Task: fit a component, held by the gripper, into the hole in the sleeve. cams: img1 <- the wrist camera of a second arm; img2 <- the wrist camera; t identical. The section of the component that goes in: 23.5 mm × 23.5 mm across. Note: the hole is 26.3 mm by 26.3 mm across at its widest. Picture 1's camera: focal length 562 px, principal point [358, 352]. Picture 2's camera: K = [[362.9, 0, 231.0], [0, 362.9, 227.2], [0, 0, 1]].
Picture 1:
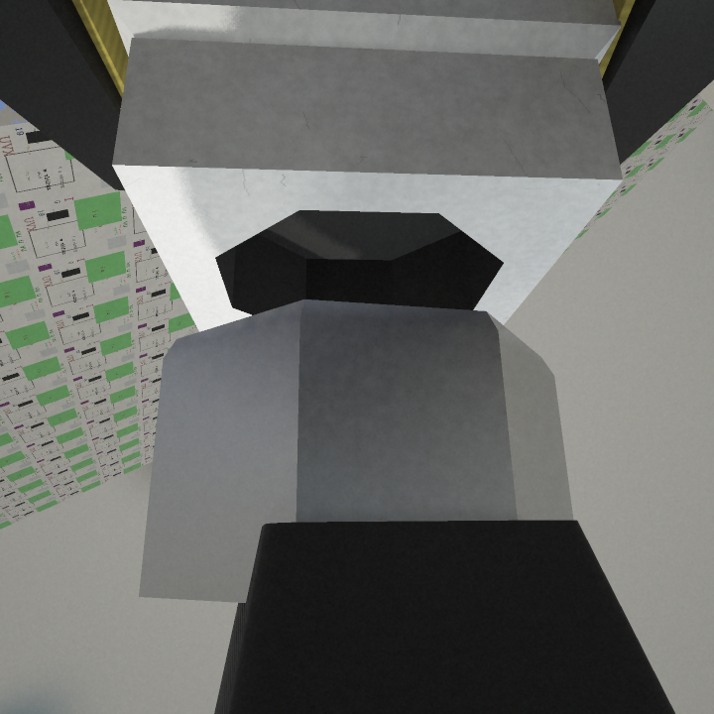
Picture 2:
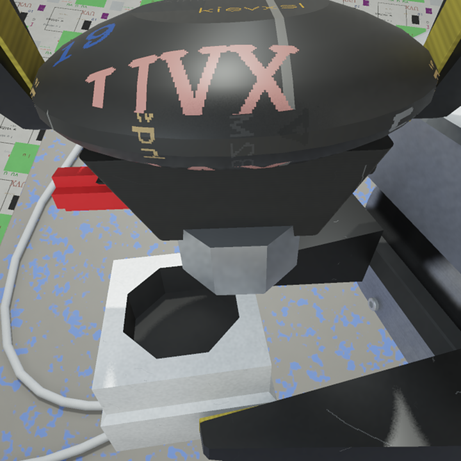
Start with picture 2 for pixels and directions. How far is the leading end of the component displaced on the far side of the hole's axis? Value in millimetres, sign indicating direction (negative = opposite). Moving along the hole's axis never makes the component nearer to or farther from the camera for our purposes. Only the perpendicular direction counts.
1.5
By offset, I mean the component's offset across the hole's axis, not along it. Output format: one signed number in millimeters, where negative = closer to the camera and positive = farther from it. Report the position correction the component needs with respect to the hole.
-1.5
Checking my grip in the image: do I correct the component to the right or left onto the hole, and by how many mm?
Left, 14.2 mm
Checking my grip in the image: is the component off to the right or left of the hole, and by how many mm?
Right, 14.2 mm
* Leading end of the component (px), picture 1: [355, 370]
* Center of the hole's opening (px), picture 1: [358, 286]
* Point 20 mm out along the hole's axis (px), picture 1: [362, 492]
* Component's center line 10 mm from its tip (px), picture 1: [358, 525]
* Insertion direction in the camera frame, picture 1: [-0.02, -0.94, 0.33]
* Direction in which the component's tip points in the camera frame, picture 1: [-0.01, -0.95, 0.32]
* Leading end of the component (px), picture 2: [239, 254]
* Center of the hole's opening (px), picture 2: [181, 305]
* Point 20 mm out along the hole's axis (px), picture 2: [169, 243]
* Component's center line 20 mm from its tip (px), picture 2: [236, 176]
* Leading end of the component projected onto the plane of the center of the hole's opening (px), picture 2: [239, 293]
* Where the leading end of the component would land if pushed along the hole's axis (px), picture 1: [352, 203]
